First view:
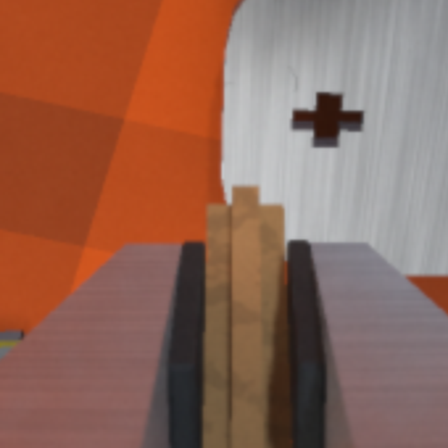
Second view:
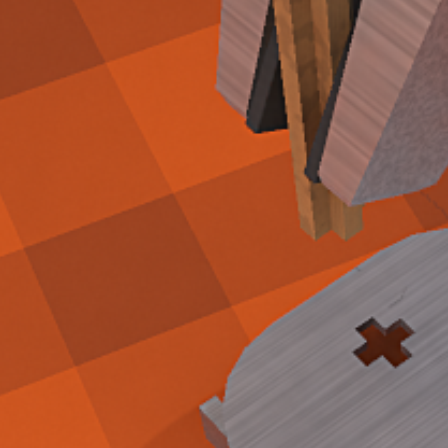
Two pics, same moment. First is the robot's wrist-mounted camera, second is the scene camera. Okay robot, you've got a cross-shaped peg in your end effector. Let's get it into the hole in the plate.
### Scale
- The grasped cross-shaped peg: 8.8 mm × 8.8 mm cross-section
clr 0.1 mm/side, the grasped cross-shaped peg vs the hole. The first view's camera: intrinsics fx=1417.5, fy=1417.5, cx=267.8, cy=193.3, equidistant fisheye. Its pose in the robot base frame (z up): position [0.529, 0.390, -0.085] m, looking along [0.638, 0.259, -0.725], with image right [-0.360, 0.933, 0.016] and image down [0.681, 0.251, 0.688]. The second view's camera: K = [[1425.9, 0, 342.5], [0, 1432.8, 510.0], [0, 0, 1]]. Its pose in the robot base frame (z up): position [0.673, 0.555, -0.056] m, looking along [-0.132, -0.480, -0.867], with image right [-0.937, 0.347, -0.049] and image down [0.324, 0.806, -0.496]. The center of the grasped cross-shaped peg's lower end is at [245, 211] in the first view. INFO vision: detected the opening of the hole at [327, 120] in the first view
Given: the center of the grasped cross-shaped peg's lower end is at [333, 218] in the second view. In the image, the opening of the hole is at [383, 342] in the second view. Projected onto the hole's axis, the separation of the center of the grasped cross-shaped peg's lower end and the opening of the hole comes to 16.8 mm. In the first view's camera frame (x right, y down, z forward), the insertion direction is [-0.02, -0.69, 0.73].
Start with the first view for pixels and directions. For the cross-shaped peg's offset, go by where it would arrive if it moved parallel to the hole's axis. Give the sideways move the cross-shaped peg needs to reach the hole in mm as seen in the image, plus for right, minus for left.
+10.3 mm
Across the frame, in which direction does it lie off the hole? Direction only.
left
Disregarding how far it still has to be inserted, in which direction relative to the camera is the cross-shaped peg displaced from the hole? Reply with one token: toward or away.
toward
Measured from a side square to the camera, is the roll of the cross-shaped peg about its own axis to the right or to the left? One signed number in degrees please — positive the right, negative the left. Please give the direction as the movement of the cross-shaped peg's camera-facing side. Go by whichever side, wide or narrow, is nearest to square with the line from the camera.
0.0
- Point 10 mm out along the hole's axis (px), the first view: [331, 174]
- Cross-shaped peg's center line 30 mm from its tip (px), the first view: [247, 419]
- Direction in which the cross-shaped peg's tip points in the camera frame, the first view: [-0.02, -0.69, 0.72]
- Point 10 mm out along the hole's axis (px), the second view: [381, 297]
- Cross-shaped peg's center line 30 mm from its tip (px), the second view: [317, 45]
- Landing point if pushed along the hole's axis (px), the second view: [339, 297]
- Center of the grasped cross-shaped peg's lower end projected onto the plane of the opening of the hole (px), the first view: [245, 117]
